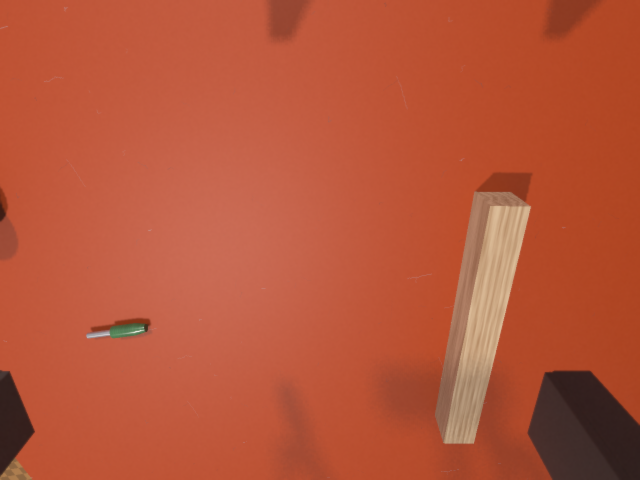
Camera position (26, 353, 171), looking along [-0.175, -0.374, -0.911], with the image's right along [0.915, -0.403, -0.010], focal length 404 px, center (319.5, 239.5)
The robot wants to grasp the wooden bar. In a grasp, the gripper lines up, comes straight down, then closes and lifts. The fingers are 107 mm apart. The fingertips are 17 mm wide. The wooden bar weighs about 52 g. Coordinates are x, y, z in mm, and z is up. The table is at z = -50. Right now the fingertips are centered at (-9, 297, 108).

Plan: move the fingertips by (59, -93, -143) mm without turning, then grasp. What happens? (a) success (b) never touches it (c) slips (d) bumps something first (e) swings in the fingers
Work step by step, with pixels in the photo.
Open fingertips: (370, 292) and (551, 292)
Their height above the table: 15 mm
Way in: clear.
The fingers overlap it by 10 mm from their tips.
Width at the pads: 21 mm
Once gripped, the pads press on it about 5° from head-on.
Weight: about 52 g
Center of mass: (474, 330), 29 mm horizontally from the middle of where it's gripped
The pads can hold that.
Answer: a
